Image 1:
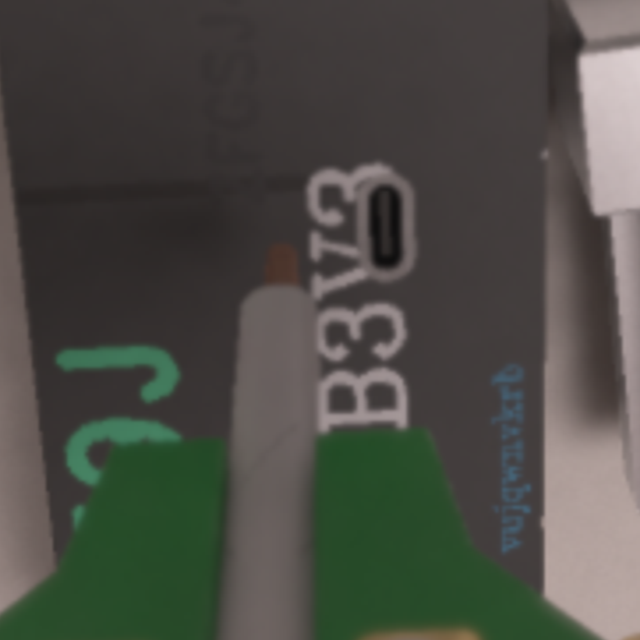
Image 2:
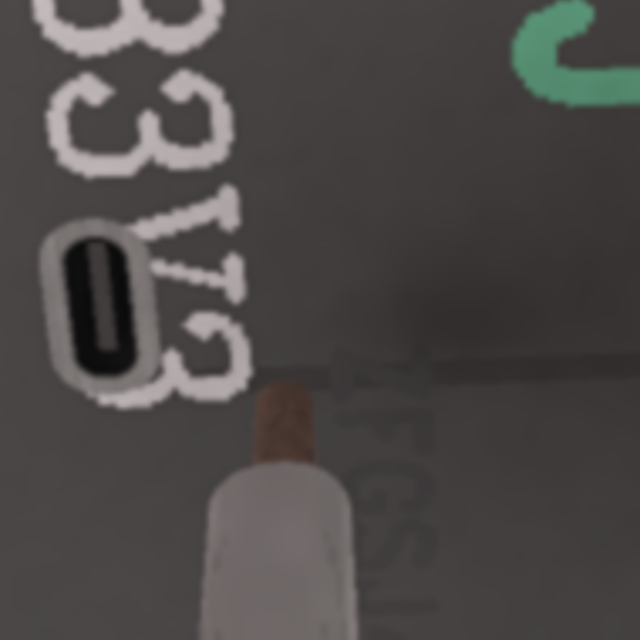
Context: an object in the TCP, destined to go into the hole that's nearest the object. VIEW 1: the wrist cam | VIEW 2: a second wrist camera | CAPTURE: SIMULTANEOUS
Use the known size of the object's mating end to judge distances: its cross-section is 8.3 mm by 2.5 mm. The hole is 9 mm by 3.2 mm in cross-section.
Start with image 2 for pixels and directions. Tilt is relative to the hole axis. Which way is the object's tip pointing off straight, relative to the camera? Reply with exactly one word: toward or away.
away

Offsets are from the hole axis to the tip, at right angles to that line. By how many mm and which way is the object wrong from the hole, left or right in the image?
9.1 mm right

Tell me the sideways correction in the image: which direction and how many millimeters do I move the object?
Left, 9.1 mm
